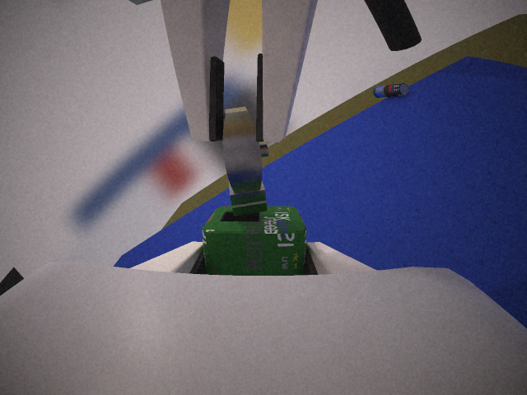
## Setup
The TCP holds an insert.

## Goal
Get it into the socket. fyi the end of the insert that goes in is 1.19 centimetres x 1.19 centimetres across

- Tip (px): (248, 205)
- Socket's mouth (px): (241, 216)
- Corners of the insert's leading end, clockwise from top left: (232, 200), (261, 195), (266, 211), (234, 216)
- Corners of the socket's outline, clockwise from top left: (226, 211), (259, 211), (258, 221), (221, 221)
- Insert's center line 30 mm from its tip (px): (237, 125)
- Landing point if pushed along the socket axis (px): (249, 217)

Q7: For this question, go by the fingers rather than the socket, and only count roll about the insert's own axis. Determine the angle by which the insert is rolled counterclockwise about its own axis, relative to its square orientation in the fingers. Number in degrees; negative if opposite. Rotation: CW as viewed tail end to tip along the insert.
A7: +18.0

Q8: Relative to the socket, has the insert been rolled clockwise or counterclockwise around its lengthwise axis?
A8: Counterclockwise

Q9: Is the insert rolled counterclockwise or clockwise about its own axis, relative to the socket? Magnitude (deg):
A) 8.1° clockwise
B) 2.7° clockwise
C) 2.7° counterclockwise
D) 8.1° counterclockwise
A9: D

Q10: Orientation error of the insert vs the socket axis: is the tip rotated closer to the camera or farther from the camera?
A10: Farther

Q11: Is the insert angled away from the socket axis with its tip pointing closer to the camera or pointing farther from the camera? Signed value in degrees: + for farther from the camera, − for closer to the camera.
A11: +17.8

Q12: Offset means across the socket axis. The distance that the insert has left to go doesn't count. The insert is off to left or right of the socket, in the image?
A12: Right

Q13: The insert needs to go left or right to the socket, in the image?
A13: Left

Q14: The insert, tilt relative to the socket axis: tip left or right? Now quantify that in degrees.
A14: Right, 6.7°

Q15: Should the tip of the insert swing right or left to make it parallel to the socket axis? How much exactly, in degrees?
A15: Left, 6.7°
